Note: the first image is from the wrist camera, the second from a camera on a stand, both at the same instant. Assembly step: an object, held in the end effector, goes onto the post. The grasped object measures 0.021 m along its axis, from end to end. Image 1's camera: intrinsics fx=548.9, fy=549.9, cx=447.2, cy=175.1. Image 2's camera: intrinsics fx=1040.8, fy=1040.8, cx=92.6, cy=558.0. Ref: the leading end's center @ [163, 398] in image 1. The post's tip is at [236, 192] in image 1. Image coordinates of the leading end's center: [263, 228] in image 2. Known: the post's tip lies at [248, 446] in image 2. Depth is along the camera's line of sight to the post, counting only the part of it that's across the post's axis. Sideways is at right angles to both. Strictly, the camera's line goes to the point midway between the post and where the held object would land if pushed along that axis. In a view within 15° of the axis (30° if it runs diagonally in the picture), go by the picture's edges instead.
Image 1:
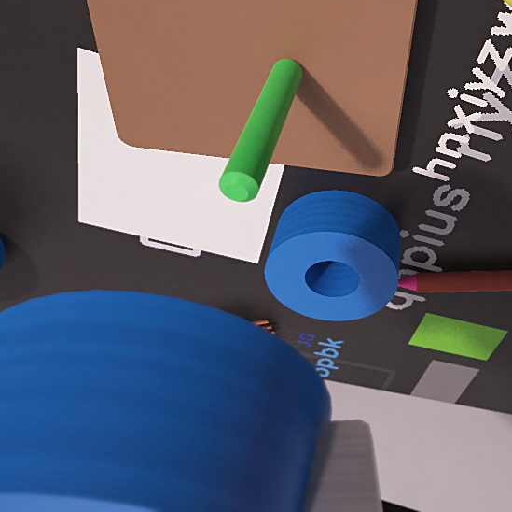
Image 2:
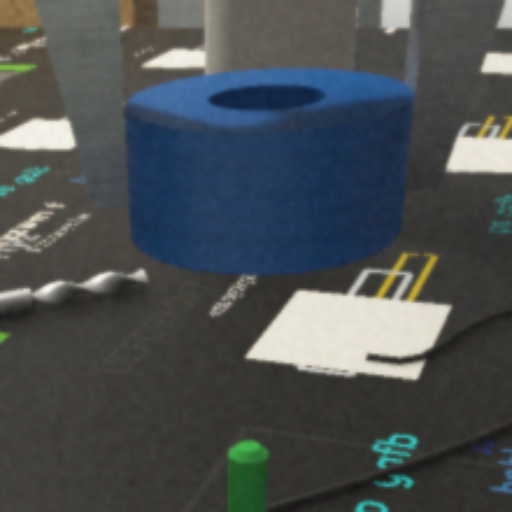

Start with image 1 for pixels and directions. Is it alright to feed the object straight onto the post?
Yes. It's lined up and straight, so slide it straight on.
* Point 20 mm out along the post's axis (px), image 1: [203, 270]
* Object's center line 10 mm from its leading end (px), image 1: [131, 477]
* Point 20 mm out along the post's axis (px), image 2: [251, 349]
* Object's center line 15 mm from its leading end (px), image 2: [265, 135]
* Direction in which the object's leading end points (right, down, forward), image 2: [0.07, 0.82, 0.57]
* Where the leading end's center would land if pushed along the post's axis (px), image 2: [256, 448]
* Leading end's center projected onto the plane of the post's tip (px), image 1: [244, 196]

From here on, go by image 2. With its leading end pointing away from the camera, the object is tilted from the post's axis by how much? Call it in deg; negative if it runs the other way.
0.2
